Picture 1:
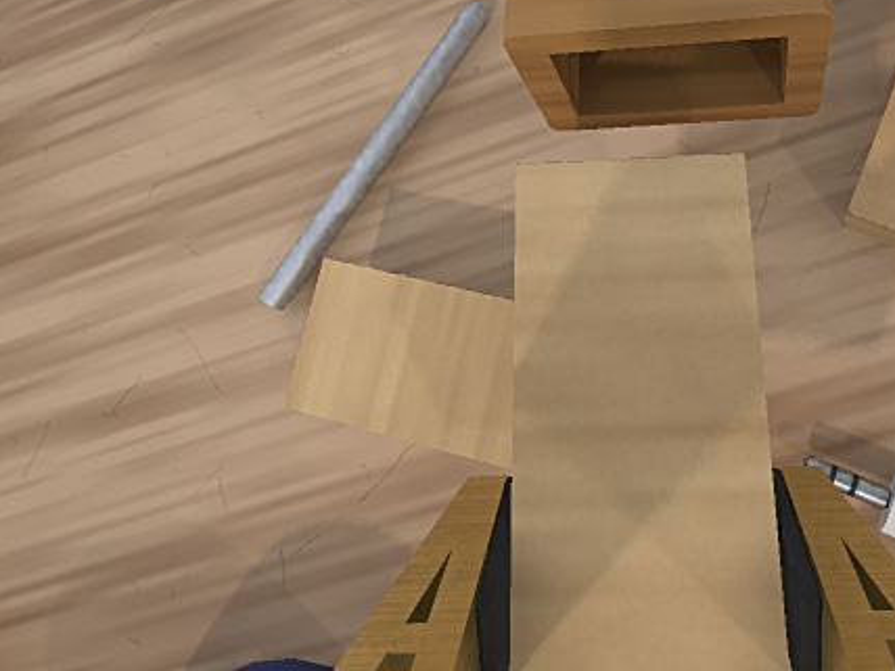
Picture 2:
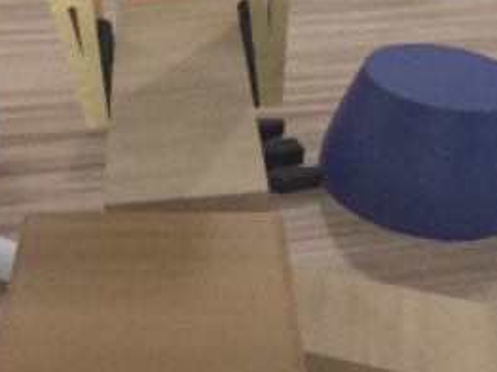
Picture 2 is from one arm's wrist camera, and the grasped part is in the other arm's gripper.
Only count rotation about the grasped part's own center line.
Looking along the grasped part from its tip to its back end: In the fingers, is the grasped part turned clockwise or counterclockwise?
Clockwise
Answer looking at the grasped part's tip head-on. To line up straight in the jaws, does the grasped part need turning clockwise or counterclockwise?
Counterclockwise
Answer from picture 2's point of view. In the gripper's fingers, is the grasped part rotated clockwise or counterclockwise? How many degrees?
2° clockwise
